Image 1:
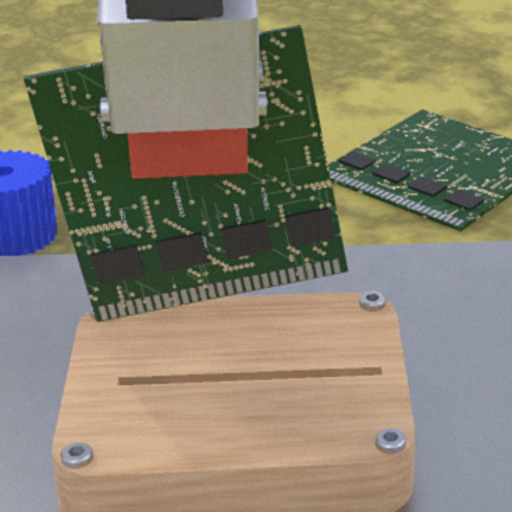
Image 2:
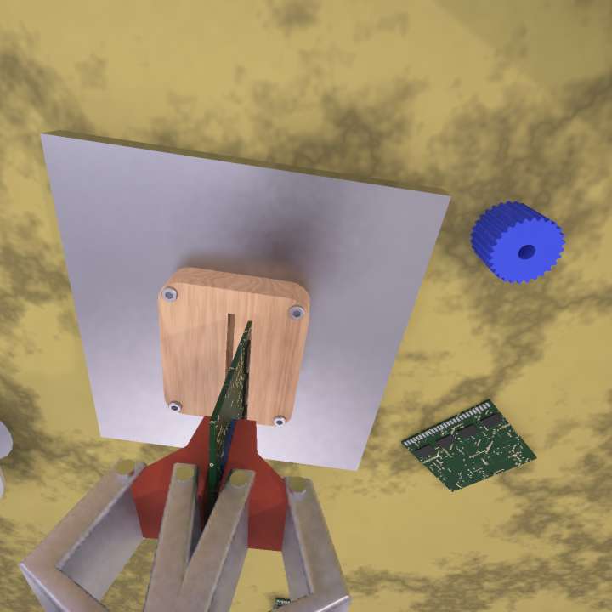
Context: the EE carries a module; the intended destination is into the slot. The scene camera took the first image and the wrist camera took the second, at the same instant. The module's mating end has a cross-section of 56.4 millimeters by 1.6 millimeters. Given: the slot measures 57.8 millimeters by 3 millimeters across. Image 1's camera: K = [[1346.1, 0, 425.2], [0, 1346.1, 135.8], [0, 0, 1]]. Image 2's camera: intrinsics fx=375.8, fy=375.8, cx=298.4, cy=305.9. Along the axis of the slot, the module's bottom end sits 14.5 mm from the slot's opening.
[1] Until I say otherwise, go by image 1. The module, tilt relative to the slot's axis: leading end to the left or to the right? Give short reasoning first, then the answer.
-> Leading end at (223, 295)
20 mm back along its center line: (204, 219)
If it were straight, that would be at (220, 217)
The difference has a component of 15.4 px to the left
At about 4.7 px/mm, that's 15.4 / 4.7 = 3.3 mm
Its tail end leans asin(3.3 / 20) = 9° that way, so its leading end points to the right
=> right
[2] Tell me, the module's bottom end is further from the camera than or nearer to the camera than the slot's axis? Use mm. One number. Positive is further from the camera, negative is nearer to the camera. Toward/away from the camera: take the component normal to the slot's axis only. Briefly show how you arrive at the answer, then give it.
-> Image 1: leading end at (223, 295), slot at (251, 376)
Image 2: leading end at (247, 383), slot at (228, 367)
Let g be the gap along the axis, d the offset away from image 1's camera, and s the offset to the right in image 1
s ≈ -5.3 mm
In image 1 it looks 18.0 mm out along the axis: 0.8 g + 0.6 d + 0.01 s = 18.0
In image 2 it looks 9.2 mm across the axis (right is positive): 0.97 d + 0.24 s = 9.2
Solving: g = 14.5 mm, d = 10.8 mm
=> 10.8
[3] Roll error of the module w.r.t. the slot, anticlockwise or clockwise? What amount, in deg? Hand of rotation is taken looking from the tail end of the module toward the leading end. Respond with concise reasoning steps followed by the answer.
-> Across its leading end, its midline runs from (100, 320) to (344, 271)
Matched to the slot, that would run from (101, 316) to (345, 274)
So it's rolled about 3° anticlockwise
=> anticlockwise, 3 degrees
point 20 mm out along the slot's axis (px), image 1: (248, 300)
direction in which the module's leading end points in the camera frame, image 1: [0.13, 0.88, 0.46]
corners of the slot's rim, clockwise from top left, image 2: (228, 313), (235, 314), (229, 412), (223, 411)
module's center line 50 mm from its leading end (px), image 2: (220, 479)
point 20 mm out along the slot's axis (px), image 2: (218, 399)
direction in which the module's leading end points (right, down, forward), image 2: [0.03, -0.36, 0.93]
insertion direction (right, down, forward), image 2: [0.05, -0.51, 0.86]
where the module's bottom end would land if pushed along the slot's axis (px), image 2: (252, 360)
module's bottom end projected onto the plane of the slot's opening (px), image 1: (225, 349)
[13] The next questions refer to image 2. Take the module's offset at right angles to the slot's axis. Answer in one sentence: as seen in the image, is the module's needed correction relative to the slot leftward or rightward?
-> Its needed correction is leftward.
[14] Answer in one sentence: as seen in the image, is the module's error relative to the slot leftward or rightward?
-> Its error is rightward.
